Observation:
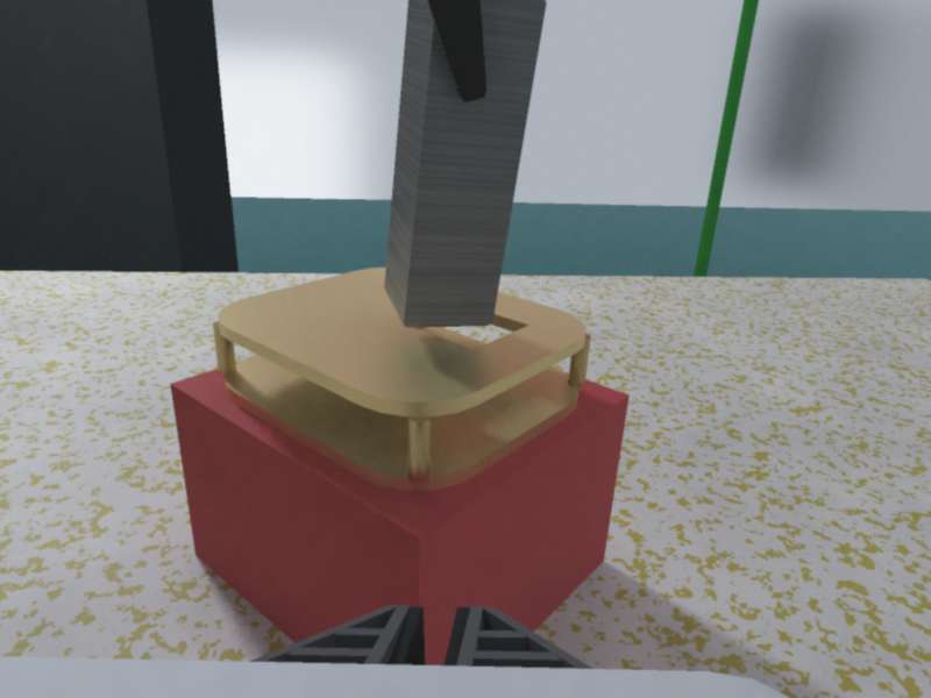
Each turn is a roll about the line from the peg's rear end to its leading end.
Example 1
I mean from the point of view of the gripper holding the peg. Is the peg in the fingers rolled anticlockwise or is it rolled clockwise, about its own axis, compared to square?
Anticlockwise
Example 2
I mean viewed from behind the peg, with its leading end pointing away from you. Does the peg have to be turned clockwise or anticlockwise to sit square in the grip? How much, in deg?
6° clockwise
